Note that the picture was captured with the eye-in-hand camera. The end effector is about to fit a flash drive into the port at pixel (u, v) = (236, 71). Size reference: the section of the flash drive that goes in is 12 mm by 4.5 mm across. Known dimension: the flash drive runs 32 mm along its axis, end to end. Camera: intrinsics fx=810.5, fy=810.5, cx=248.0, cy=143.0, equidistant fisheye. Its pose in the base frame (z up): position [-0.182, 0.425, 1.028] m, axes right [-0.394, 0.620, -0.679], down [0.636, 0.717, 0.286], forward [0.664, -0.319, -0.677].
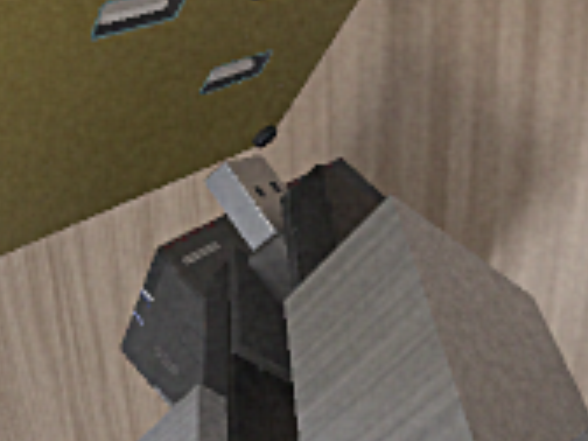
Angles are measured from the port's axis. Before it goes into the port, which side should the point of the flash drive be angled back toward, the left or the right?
It should be angled back toward the left.

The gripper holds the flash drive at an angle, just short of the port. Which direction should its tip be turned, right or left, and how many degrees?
Left, 4 degrees

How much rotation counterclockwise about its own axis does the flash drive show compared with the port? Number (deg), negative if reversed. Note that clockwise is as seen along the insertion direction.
-23

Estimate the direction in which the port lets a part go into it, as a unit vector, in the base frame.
[0.00, -1.00, 0.00]

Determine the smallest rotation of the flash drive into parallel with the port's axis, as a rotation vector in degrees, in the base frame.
[1, 0, 7]

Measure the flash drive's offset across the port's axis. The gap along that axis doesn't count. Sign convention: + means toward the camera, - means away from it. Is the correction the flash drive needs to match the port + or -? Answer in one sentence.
The correction is -.

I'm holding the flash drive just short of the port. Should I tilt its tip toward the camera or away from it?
Away from the camera.

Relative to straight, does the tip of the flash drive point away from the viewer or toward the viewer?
toward

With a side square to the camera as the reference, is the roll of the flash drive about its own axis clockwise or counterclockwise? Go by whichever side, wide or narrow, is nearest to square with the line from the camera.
Counterclockwise

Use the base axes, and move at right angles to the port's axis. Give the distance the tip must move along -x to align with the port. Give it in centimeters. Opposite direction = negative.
0.4
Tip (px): (233, 167)
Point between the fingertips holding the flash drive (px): (297, 246)
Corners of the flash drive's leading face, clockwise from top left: (201, 181), (224, 160), (262, 154), (241, 172)
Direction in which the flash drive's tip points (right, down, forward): [-0.58, -0.78, 0.23]
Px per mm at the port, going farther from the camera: 2.6
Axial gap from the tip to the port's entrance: 1.2 cm
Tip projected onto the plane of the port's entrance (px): (182, 106)
